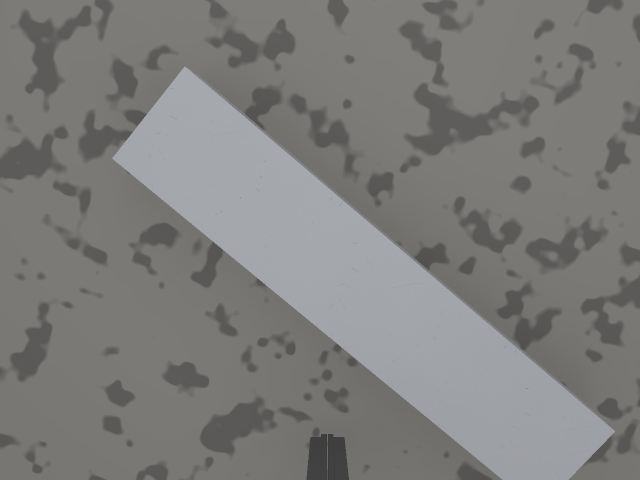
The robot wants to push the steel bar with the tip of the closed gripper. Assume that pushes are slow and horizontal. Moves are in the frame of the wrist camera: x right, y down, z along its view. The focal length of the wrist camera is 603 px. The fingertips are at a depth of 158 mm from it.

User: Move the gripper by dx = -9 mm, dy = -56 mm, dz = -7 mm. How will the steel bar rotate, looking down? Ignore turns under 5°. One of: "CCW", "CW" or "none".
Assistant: CW
